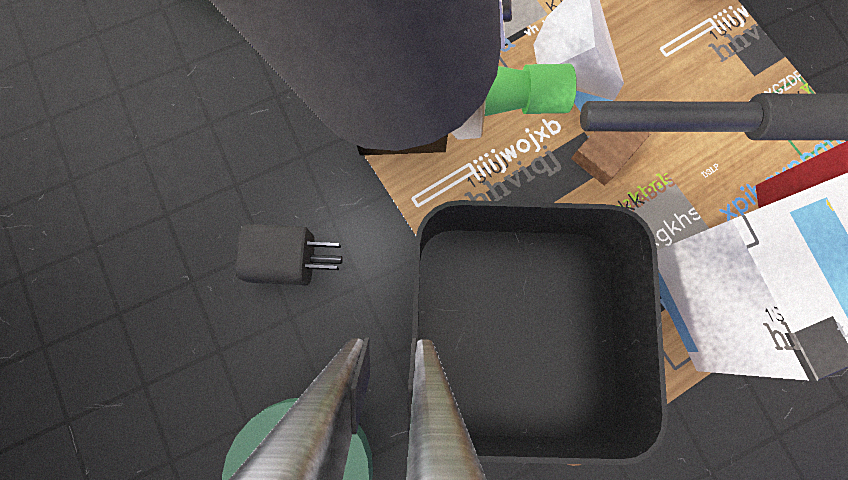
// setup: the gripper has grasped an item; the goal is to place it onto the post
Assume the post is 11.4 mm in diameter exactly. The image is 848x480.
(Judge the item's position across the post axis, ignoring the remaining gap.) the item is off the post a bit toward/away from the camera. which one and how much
away, 5 mm

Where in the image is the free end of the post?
[583, 116]

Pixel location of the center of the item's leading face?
[569, 88]

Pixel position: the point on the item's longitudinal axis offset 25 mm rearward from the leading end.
[504, 89]

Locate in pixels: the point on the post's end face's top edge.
[584, 103]

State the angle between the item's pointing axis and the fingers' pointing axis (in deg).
76.9 deg

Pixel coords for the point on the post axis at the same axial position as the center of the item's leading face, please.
[570, 116]

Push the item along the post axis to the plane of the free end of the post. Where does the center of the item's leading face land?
[582, 88]

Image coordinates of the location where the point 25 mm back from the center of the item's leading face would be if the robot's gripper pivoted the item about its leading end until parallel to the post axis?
[504, 88]
